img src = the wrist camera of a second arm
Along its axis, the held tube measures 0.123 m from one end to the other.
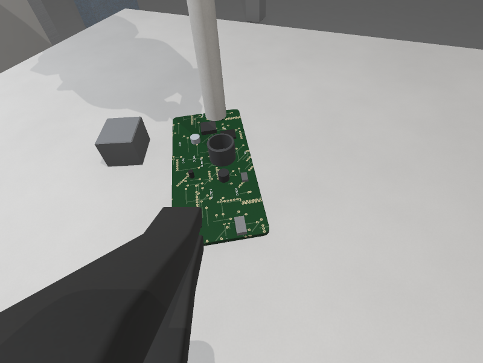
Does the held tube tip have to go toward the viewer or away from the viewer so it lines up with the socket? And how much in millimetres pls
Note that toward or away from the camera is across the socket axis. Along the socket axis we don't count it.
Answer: 12.1 mm toward

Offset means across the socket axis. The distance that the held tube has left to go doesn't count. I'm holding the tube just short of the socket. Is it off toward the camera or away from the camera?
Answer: It's off away from the camera.

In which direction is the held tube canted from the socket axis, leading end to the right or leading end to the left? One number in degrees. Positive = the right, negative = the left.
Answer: -1

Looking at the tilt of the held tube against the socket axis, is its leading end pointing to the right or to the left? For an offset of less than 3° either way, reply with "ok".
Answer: ok

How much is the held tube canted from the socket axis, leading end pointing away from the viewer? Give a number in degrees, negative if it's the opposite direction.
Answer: -5

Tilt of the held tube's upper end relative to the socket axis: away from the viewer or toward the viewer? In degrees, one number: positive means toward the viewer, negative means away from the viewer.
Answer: -5
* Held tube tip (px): (216, 115)
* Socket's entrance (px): (220, 141)
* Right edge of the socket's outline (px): (231, 140)
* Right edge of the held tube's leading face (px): (226, 114)
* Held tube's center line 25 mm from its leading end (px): (210, 75)
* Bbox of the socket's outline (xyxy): [209, 134, 232, 149]
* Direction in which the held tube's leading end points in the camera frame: [0.05, 0.71, 0.70]
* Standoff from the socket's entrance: 11.4 mm
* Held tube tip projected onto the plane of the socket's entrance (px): (218, 129)
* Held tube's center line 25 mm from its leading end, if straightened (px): (210, 77)
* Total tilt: 5°
